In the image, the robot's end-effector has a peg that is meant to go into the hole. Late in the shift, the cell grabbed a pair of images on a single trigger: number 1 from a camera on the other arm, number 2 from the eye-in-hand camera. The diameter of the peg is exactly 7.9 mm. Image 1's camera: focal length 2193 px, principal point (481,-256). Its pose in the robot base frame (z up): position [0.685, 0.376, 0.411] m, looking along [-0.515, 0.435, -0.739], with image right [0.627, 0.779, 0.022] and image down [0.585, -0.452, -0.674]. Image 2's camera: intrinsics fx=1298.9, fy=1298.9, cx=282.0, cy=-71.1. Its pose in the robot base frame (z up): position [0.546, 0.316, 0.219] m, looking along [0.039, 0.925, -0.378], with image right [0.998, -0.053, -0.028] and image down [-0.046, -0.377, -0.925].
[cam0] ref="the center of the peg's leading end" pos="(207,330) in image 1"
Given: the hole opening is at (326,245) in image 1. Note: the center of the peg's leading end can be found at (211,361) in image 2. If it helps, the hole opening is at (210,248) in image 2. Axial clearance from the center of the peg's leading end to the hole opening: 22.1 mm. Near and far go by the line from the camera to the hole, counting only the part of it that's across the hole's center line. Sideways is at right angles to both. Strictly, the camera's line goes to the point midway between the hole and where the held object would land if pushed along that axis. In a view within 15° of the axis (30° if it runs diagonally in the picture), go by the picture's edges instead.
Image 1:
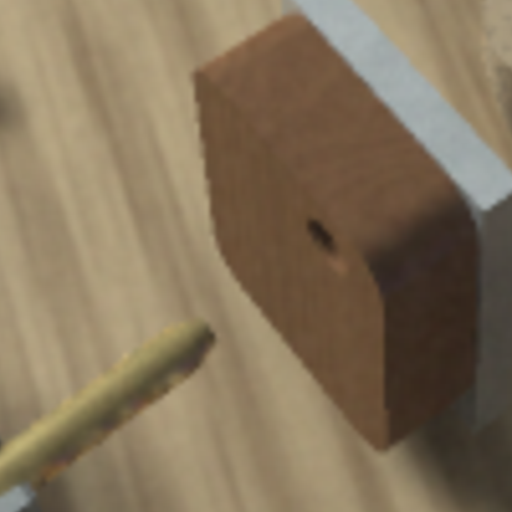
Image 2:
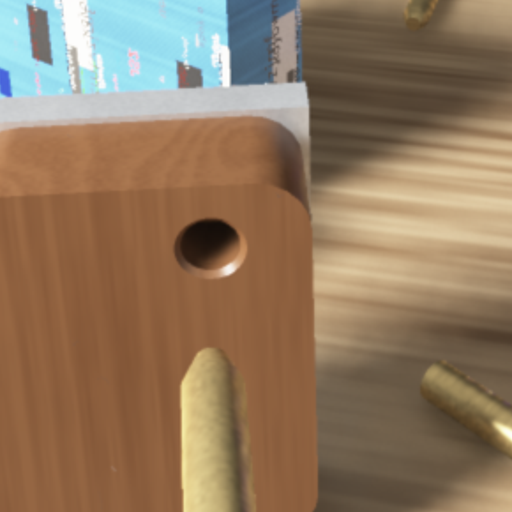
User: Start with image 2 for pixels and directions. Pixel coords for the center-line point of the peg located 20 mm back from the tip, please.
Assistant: (218,484)
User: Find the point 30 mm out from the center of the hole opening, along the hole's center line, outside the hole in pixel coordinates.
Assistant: (210,399)
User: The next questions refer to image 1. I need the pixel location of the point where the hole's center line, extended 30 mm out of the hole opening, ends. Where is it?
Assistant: (163,356)
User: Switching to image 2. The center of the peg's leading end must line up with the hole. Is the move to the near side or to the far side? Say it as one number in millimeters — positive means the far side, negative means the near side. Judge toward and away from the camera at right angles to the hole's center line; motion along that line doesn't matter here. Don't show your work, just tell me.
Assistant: -1.0
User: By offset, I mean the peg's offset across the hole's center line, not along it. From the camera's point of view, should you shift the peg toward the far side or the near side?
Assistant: The near side
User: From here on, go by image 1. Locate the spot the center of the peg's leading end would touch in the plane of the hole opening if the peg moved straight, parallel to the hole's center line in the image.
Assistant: (326,249)
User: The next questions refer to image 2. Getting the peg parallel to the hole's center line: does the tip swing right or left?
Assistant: Right
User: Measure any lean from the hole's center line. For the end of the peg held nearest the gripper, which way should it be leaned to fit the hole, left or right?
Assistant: left
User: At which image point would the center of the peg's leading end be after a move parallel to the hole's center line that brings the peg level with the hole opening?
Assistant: (211,254)
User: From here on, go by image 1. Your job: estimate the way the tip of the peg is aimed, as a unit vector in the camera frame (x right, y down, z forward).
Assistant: [0.76, -0.48, 0.45]
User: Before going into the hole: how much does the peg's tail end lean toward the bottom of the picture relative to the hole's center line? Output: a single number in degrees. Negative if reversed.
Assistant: 2.0
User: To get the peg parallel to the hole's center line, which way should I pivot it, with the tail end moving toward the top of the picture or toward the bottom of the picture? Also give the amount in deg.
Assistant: Up, 2.0 deg
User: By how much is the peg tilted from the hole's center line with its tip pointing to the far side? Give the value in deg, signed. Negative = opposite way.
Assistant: 0.4
